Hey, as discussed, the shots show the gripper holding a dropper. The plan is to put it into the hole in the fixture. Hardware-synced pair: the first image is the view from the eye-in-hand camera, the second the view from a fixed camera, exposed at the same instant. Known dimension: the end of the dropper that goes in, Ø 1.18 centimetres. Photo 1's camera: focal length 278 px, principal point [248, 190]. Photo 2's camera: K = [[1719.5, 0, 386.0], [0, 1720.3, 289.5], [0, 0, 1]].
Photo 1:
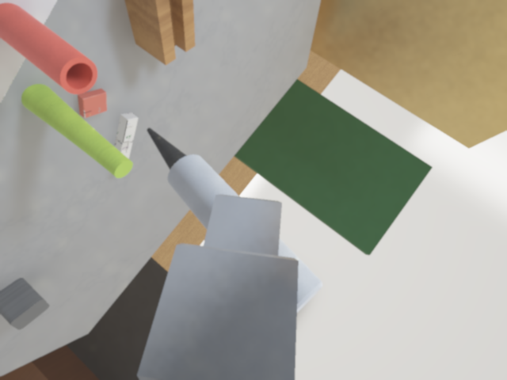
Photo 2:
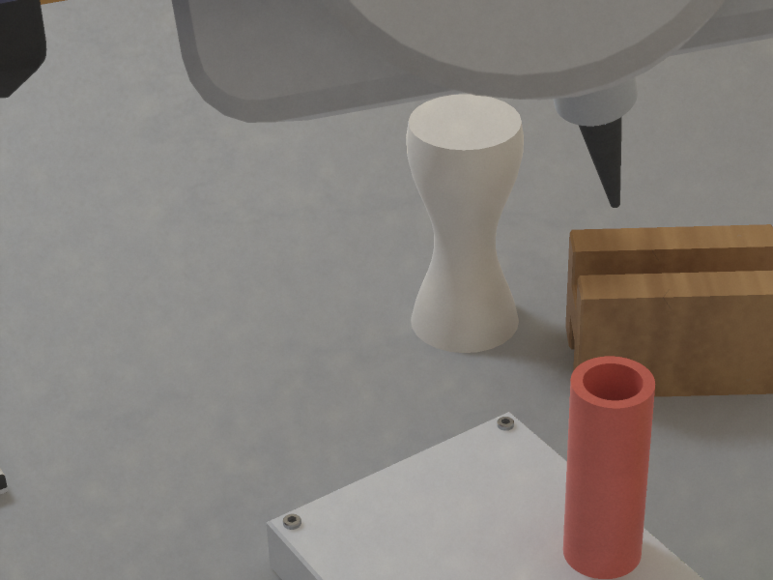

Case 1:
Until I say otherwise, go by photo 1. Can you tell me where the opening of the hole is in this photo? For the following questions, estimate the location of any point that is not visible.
[79, 76]
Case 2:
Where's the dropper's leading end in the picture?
[148, 129]
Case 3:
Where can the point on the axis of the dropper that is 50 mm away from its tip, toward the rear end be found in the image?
[204, 191]
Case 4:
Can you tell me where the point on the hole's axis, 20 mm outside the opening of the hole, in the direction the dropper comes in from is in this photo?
[104, 95]
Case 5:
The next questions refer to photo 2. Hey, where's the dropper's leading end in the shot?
[615, 204]
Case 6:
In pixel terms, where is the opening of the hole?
[612, 381]
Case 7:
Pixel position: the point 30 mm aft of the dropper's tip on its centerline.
[598, 114]
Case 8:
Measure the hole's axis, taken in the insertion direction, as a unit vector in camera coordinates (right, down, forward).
[0.03, 0.82, 0.58]
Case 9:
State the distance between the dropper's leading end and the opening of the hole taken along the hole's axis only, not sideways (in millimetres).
55 mm
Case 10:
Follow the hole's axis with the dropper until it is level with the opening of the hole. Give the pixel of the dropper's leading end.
[604, 383]
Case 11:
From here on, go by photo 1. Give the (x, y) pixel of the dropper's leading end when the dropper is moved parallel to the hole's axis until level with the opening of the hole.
[77, 73]
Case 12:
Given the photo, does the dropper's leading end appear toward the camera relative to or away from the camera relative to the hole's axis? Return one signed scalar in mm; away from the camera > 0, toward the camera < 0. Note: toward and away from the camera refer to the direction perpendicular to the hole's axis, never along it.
-2
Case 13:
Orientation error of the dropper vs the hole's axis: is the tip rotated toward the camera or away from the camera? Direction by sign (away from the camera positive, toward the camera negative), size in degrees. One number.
+16
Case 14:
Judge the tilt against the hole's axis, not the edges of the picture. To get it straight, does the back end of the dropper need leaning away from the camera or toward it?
Away from the camera
